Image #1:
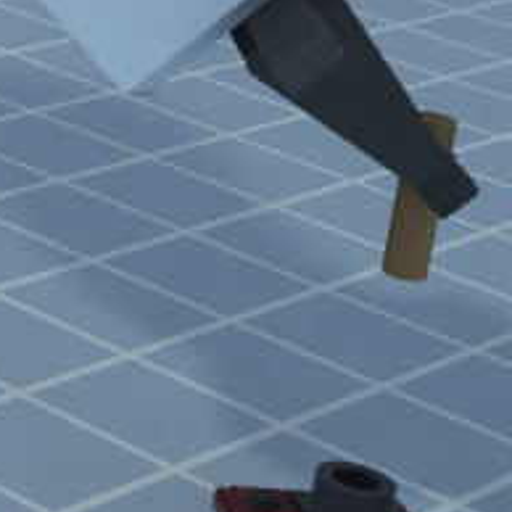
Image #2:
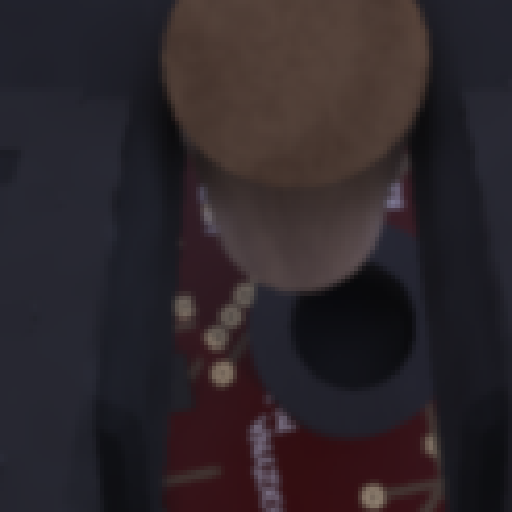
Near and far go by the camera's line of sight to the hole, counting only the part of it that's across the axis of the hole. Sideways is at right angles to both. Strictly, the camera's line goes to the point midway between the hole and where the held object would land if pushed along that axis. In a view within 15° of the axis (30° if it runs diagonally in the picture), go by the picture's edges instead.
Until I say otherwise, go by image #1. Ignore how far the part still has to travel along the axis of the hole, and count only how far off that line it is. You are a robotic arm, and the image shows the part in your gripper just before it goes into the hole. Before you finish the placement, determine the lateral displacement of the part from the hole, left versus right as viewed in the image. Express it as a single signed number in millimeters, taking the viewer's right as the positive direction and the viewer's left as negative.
+1 mm
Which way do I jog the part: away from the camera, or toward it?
toward
